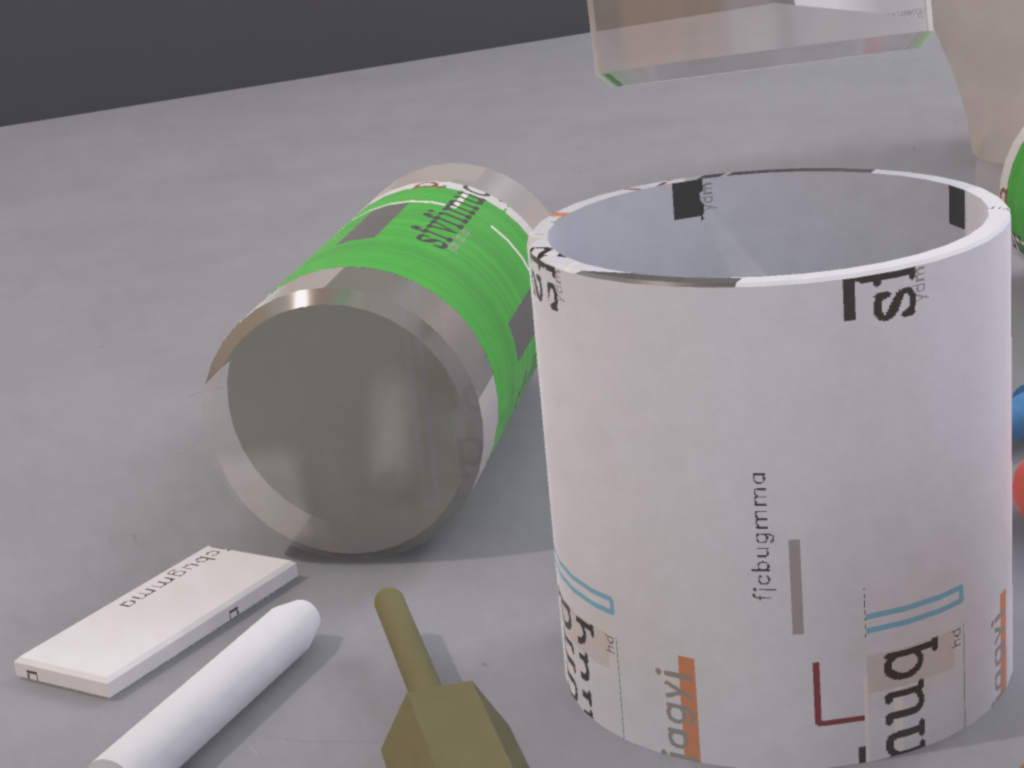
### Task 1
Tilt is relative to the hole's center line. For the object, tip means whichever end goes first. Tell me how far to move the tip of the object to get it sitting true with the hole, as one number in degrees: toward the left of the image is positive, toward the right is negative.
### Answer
3°
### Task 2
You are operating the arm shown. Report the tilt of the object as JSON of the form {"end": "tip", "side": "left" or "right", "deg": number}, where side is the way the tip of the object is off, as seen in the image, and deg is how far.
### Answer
{"end": "tip", "side": "right", "deg": 3}
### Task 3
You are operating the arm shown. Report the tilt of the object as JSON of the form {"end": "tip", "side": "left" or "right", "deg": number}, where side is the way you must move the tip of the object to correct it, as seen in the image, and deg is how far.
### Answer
{"end": "tip", "side": "left", "deg": 3}
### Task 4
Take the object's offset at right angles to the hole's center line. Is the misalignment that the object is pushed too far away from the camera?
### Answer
Yes
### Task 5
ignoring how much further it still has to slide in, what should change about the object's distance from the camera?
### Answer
make it closer
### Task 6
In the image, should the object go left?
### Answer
Yes
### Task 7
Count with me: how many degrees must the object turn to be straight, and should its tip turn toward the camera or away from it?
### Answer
9 degrees, away from the camera.
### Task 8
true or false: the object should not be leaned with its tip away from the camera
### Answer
false
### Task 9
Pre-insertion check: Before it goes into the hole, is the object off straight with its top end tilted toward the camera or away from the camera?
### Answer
Its top end is tilted 9° away from the camera.
